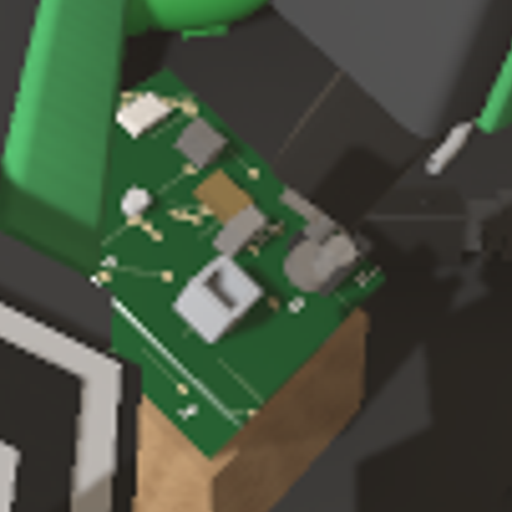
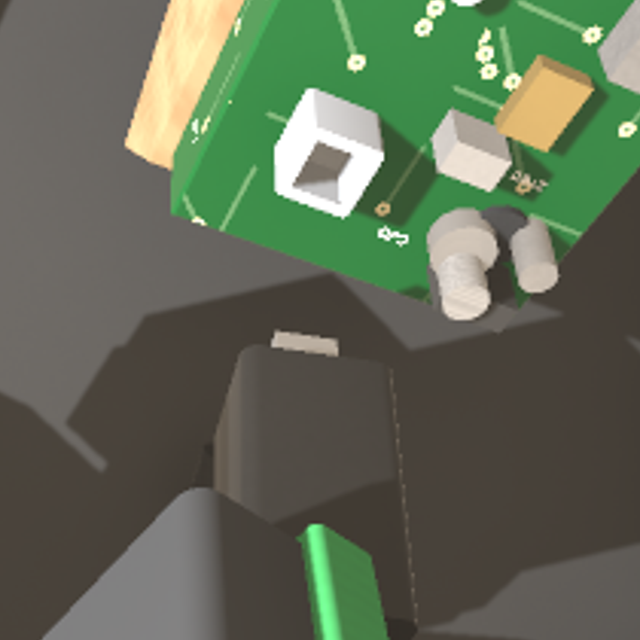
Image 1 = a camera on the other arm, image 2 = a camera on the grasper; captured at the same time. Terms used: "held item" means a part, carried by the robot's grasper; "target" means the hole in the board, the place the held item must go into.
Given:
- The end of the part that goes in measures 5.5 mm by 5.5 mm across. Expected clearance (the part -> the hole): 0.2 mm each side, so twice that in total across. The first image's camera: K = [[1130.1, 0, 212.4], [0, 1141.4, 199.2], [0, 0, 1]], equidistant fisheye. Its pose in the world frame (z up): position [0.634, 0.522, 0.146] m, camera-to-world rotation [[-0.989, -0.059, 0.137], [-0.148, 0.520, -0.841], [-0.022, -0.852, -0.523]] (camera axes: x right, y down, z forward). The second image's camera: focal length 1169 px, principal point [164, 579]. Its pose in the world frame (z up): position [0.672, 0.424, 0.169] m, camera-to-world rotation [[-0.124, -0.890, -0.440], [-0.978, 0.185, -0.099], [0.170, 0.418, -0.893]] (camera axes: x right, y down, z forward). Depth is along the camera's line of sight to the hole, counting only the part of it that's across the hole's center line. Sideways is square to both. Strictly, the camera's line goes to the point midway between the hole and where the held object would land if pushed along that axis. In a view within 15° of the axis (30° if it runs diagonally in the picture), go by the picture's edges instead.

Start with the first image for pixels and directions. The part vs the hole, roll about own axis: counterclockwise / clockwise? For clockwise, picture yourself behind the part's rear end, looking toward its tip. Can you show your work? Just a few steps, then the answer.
Across its tip, its midline runs from [287, 187] to [321, 212]
Matched to the hole, that would run from [289, 184] to [319, 215]
So it's rolled about 12° counterclockwise
So: counterclockwise
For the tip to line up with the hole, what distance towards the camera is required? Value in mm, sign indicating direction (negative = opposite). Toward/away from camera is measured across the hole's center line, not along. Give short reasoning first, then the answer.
The first image: tip at [304, 199], hole at [227, 286]
The second image: tip at [298, 356], hole at [329, 173]
Let g be the gap along the axis, d the offset away from the first image's camera, and s the offset to the right in the first image
s ≈ 1.1 mm
In the first image it looks 14.8 mm out along the axis: 0.67 g + 0.74 d = 14.8
In the second image it looks -4.3 mm across the axis (right is positive): 0.91 d - 0.42 s = -4.3
Solving: g = 26.7 mm, d = -4.2 mm
So: -4.2
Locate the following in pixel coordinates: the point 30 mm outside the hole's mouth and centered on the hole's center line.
[322, 162]
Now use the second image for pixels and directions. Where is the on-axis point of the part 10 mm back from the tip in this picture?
[301, 441]
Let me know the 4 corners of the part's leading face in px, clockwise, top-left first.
[275, 329], [336, 338], [319, 381], [261, 373]
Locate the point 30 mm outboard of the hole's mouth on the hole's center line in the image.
[349, 381]
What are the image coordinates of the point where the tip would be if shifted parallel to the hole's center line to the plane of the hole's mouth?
[287, 174]
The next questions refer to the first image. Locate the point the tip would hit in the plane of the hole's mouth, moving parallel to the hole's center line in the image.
[219, 308]
